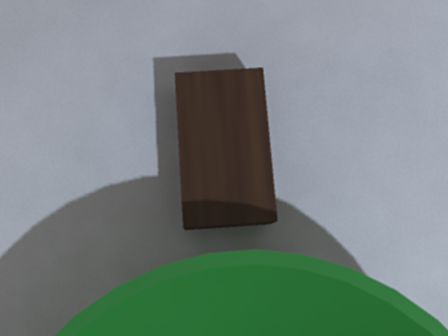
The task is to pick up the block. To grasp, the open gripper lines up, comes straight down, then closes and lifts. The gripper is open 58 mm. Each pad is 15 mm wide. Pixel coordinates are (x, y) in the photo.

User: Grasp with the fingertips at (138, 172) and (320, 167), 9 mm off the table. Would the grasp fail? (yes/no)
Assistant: no
